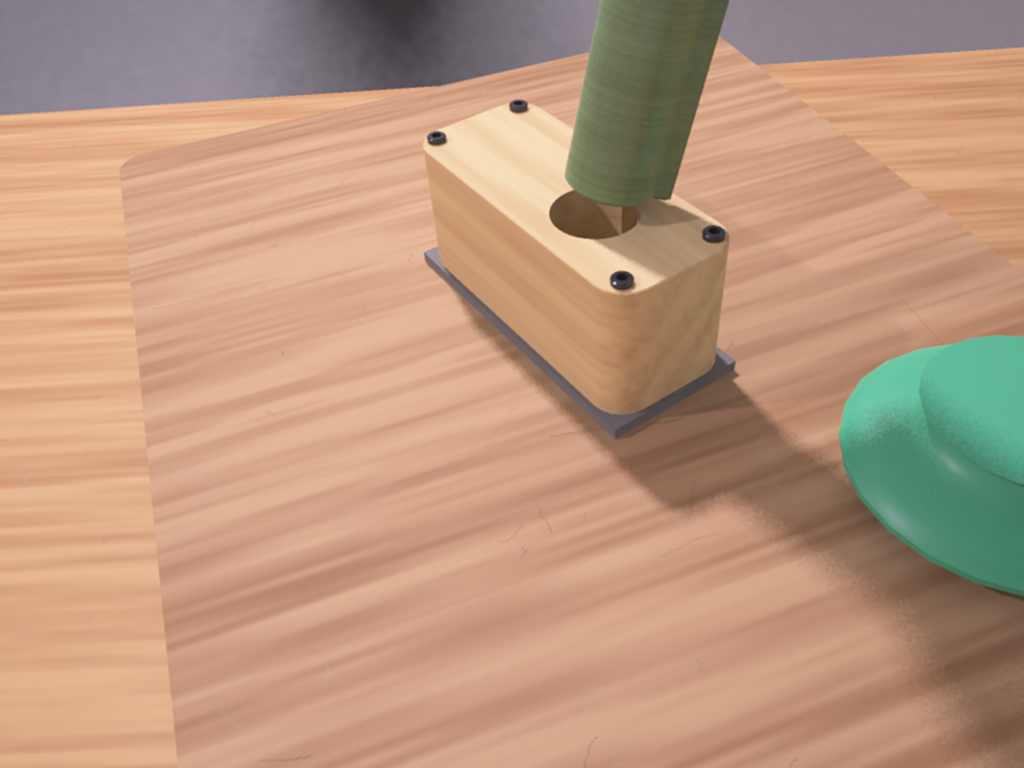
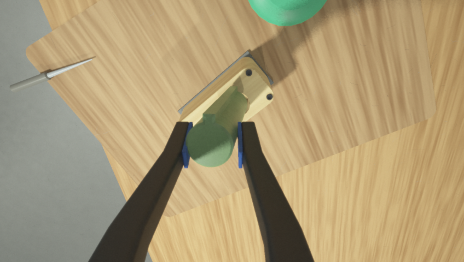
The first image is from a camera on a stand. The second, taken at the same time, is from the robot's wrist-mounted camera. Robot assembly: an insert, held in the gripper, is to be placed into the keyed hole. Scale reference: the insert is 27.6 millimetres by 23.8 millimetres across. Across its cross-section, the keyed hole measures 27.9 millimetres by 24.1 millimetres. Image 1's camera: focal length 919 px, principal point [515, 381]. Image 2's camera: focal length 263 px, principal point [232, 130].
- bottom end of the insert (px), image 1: [609, 186]
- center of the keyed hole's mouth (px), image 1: [595, 211]
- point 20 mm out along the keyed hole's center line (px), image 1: [595, 142]
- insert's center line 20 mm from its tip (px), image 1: [627, 111]
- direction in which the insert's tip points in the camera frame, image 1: [-0.16, 0.76, 0.63]
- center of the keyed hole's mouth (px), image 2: [236, 104]
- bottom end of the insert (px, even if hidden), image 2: [233, 103]
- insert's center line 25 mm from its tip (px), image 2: [230, 109]
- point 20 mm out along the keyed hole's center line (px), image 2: [237, 114]
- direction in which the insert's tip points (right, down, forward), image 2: [0.12, -0.28, 0.95]
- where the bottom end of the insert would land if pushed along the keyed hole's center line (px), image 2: [233, 101]
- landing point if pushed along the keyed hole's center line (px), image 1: [608, 206]

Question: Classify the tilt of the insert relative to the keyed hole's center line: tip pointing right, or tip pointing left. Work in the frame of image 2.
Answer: right

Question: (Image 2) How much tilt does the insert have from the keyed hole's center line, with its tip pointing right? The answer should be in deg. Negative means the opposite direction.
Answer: 6

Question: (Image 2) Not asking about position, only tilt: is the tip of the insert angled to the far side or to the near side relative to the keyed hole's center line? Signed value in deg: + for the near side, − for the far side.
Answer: -12

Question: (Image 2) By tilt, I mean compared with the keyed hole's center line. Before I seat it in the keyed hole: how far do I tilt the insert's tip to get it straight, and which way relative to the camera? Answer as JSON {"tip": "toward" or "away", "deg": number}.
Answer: {"tip": "toward", "deg": 12}

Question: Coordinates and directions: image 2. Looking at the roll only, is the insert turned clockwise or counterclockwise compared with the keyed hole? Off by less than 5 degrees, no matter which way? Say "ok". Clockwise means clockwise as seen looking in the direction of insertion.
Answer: clockwise

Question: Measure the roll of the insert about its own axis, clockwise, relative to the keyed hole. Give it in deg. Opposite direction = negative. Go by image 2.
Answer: 41

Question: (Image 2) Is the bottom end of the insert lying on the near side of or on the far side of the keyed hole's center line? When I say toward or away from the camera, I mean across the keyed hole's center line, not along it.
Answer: near side

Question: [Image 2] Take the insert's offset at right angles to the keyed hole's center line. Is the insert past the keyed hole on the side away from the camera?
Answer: No

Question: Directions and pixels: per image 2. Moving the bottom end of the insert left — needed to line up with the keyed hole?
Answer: no

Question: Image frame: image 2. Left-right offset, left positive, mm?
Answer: 3 mm

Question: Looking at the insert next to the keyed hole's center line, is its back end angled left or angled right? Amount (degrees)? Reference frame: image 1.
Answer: 12 degrees right
